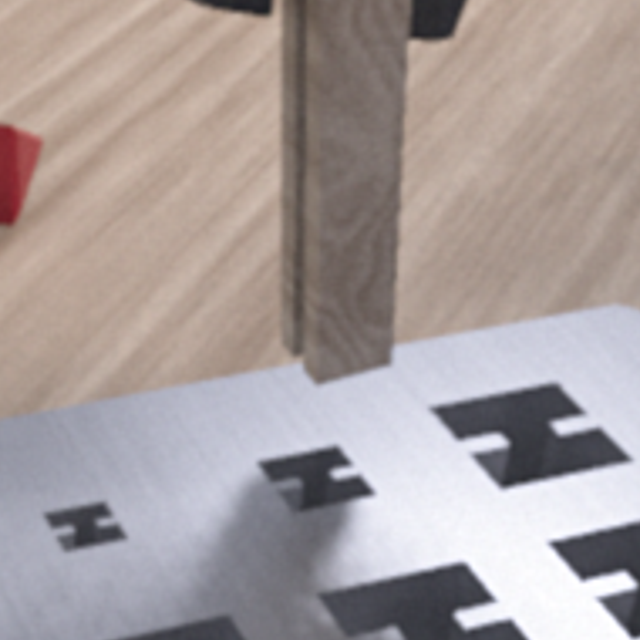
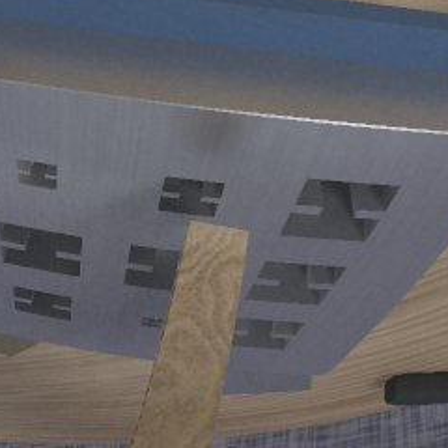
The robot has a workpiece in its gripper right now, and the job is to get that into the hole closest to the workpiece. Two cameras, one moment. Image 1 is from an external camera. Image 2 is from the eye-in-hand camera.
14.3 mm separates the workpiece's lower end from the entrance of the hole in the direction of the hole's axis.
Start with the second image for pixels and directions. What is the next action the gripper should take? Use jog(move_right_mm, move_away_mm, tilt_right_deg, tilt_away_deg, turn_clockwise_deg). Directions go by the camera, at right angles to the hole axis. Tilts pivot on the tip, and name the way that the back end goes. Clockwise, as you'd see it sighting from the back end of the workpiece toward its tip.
jog(-5.3, 5.9, 5, 1, 0)
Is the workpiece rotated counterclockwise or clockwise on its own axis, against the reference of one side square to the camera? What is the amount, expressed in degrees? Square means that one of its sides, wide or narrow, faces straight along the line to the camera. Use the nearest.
6.1° clockwise
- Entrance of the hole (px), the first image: [316, 478]
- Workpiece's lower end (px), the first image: [336, 354]
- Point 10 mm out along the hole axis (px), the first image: [323, 414]
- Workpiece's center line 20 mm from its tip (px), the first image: [339, 215]
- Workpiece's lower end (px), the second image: [213, 241]
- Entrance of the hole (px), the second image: [190, 197]
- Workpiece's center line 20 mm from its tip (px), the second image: [194, 337]
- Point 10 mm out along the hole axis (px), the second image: [186, 237]
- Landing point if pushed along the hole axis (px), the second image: [217, 181]
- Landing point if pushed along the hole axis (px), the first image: [325, 445]
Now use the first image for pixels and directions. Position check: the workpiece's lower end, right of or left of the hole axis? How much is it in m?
0.0008 m right
